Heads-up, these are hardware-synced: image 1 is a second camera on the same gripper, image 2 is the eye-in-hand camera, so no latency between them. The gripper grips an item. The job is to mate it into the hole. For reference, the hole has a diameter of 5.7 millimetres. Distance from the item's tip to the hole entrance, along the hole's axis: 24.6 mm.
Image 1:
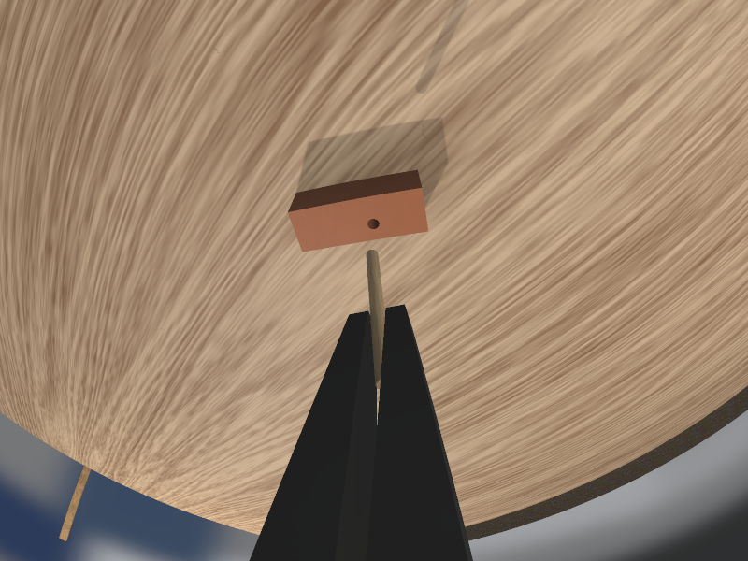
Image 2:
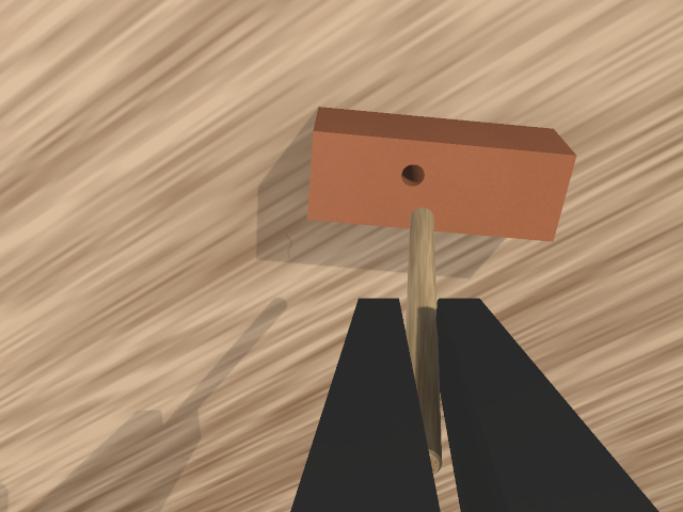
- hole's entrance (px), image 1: (373, 224)
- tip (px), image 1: (372, 254)
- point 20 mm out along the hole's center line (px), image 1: (372, 247)
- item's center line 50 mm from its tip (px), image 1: (380, 340)
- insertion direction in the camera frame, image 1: [0.02, -0.62, 0.78]
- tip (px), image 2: (421, 217)
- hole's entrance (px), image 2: (412, 175)
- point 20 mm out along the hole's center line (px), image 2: (419, 208)
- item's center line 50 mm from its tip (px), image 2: (421, 371)
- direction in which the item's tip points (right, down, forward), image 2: [0.11, -0.50, 0.86]
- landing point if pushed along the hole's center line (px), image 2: (413, 175)
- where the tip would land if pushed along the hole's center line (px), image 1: (372, 224)
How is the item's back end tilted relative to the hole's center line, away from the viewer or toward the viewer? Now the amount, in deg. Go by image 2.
away, 1 deg
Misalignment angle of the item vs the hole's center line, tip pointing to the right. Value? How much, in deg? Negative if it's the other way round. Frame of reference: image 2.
5
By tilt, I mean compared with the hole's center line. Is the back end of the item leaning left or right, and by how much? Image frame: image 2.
Left, 5°
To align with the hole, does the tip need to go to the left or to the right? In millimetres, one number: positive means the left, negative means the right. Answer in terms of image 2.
0
